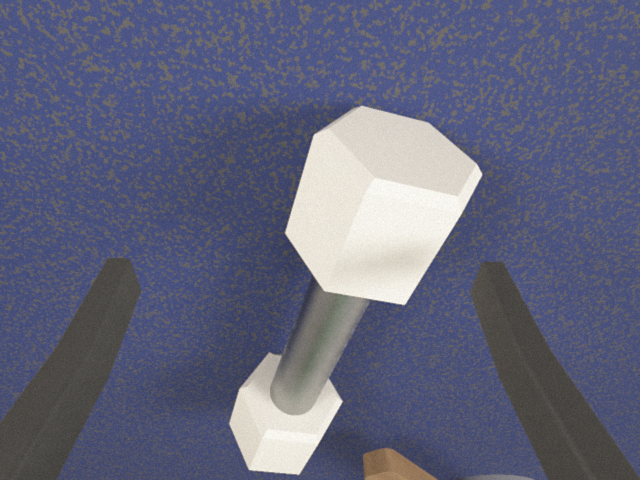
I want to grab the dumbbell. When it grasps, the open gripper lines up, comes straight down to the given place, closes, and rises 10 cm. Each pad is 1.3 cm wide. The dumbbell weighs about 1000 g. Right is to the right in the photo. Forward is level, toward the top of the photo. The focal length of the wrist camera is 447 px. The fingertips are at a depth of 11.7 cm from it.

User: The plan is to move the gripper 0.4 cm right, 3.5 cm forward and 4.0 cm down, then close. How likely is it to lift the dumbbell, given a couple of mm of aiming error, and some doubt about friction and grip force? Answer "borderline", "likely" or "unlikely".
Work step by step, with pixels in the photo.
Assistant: Open fingertips: (156, 80) and (479, 86)
Their height above the table: 1.7 cm
Way in: clear.
Between the pads: nothing. They close 0.4 cm to the side of it.
Answer: unlikely

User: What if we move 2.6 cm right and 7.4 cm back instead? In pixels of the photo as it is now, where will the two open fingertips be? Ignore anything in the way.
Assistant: (261, 411) and (497, 411)

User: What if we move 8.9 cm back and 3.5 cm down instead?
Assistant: (213, 354) and (409, 355)
